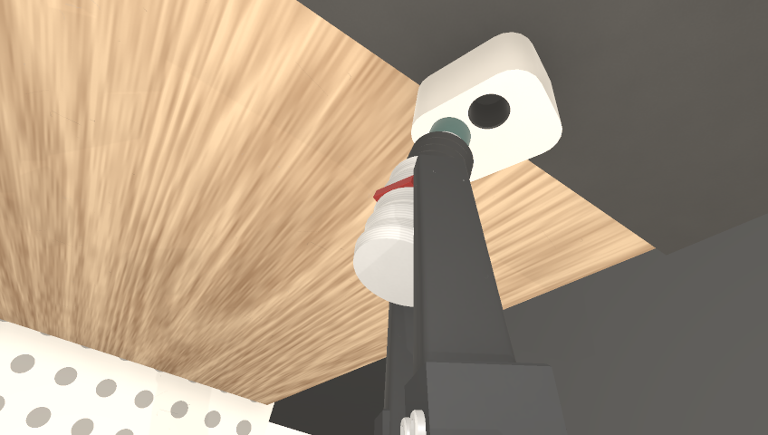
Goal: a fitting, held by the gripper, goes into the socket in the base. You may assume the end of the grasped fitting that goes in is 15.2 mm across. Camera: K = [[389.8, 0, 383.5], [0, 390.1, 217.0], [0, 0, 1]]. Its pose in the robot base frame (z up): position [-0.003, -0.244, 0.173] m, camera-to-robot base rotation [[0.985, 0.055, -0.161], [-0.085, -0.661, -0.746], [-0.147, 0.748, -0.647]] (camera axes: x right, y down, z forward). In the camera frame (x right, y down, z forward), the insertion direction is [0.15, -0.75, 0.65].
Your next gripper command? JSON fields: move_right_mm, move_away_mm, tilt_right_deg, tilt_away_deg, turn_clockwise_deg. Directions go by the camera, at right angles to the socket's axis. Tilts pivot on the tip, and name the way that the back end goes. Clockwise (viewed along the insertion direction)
{"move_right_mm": 14.6, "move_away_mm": 5.5, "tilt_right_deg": 8, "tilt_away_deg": 8, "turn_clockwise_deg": 0}
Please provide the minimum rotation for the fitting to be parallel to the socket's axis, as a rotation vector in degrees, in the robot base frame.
[8, 8, 0]
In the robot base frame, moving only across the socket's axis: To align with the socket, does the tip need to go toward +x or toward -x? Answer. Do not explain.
+x
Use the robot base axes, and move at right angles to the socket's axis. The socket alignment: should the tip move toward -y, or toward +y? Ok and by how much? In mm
4 mm -y
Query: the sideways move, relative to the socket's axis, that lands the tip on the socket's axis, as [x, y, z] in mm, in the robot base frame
[15.0, -4.4, 0.0]
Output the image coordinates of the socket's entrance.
[488, 112]
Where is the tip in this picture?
[450, 135]
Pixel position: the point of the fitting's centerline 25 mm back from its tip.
[436, 172]
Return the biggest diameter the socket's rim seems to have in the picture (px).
39
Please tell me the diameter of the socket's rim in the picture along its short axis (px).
32
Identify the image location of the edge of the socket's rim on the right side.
[508, 111]
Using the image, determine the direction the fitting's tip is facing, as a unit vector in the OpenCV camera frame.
[0.30, -0.64, 0.71]
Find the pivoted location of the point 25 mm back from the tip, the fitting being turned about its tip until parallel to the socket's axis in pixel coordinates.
[447, 181]
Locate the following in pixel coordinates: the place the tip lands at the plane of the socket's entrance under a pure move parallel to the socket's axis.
[452, 102]
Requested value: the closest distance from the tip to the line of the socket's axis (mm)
16
